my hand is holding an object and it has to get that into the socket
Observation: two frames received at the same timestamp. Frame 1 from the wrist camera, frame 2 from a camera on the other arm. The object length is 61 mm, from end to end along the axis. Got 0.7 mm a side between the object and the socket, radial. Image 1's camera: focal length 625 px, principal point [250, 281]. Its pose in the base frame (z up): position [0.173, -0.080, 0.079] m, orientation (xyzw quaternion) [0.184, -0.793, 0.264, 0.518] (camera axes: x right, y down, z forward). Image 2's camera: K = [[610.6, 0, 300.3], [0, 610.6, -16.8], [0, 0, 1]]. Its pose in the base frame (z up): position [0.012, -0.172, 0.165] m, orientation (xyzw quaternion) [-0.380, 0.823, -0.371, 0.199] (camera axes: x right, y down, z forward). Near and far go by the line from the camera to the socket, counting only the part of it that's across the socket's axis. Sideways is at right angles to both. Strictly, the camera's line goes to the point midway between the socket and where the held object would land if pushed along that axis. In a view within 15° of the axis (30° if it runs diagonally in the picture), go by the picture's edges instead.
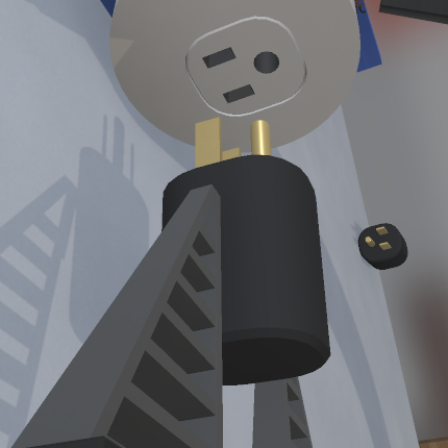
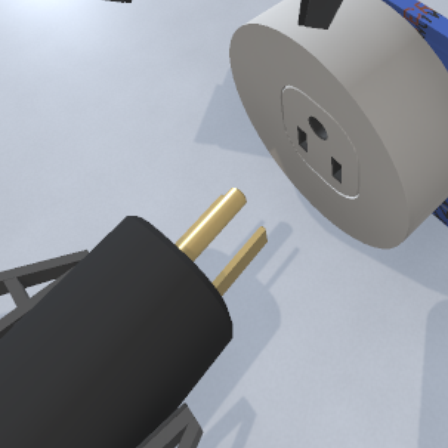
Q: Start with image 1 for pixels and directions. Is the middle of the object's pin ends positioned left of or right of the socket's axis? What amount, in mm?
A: 2 mm left

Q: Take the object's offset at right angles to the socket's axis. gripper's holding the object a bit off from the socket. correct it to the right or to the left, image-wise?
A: to the right

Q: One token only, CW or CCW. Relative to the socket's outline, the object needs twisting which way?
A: CCW

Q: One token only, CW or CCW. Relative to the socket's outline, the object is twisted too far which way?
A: CW

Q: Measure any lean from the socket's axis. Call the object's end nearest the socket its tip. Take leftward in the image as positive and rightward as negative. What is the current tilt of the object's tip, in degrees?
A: 2.1°

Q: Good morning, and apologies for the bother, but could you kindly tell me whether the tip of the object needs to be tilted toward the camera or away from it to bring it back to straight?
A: Away

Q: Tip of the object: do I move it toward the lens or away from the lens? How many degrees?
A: Away from the lens, 9.3°
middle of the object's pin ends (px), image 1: [237, 131]
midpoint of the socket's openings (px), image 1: [246, 70]
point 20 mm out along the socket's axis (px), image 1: [246, 119]
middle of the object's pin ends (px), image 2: [242, 206]
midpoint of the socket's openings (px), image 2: [318, 142]
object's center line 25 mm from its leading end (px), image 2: [162, 295]
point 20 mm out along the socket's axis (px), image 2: [256, 192]
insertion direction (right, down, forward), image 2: [0.74, -0.46, 0.49]
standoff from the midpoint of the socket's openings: 24 mm
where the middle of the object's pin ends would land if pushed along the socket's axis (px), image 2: [317, 146]
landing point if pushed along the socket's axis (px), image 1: [238, 71]
